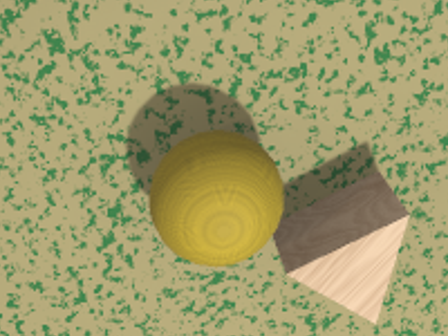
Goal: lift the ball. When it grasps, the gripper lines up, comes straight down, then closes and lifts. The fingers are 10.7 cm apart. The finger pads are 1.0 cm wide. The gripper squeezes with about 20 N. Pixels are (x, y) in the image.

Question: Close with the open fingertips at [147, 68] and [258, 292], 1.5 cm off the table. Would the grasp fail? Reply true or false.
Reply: false
